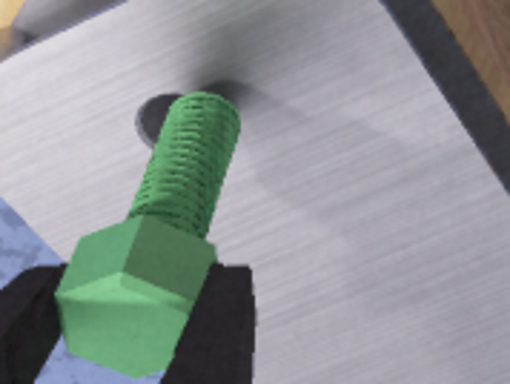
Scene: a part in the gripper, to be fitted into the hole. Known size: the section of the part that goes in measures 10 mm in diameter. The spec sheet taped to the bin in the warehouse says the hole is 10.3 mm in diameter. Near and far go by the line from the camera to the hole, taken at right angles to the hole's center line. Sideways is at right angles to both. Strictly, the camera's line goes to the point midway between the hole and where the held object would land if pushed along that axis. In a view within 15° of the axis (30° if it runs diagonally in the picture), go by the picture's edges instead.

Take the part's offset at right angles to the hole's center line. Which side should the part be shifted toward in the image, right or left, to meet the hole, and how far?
Left, 3.4 mm
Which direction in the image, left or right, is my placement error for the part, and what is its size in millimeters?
Right, 3.4 mm
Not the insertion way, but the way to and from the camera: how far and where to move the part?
5.7 mm farther from the camera
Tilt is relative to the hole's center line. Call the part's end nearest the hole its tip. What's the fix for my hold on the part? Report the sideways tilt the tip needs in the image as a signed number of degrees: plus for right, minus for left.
-3°
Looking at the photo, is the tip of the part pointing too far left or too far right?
It's pointing too far right.
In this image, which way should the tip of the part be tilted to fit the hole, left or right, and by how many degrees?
Left, 3 degrees
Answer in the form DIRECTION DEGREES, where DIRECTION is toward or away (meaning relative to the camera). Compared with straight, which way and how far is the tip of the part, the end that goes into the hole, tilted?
toward 5
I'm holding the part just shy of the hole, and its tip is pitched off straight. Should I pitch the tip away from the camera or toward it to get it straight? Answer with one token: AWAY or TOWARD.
AWAY
